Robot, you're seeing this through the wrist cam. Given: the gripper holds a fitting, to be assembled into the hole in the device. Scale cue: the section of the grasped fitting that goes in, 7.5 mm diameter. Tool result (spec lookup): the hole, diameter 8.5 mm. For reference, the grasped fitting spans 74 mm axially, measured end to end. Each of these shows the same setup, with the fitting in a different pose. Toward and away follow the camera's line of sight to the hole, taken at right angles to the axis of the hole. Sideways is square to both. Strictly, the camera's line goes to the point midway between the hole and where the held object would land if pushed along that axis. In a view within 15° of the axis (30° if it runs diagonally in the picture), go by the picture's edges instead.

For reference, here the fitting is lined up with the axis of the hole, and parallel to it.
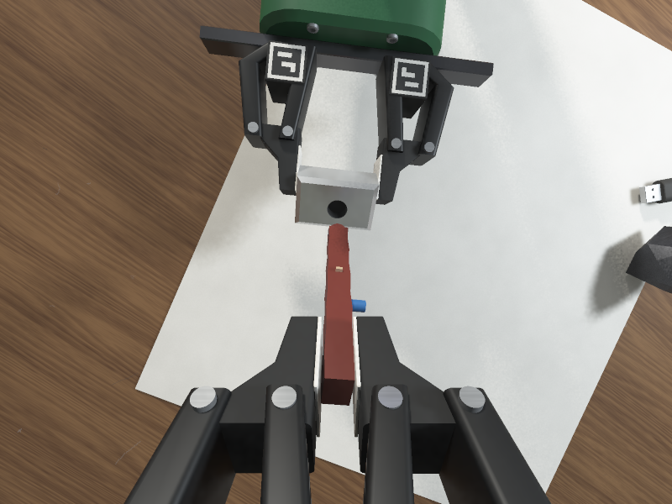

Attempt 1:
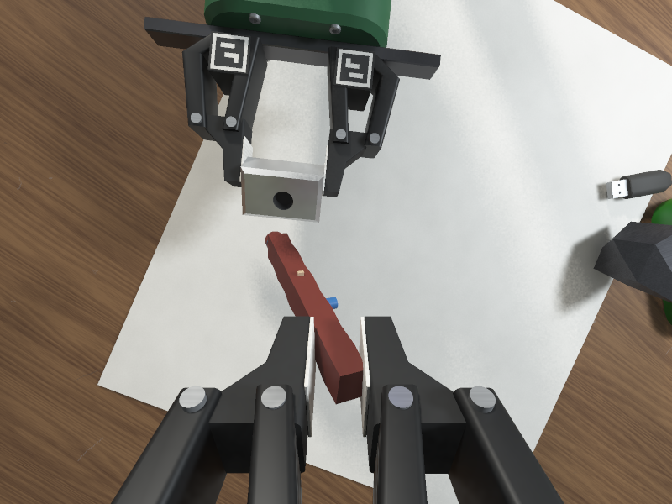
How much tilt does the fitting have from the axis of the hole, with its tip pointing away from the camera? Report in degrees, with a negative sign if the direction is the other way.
8.8

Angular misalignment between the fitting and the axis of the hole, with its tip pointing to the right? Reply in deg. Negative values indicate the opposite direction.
-20.7

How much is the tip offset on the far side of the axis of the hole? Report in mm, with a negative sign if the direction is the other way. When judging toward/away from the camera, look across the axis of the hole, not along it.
4.8

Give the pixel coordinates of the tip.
[274, 239]

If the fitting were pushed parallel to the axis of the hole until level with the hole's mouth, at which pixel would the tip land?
[282, 210]

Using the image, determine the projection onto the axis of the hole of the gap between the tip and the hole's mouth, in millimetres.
26.0
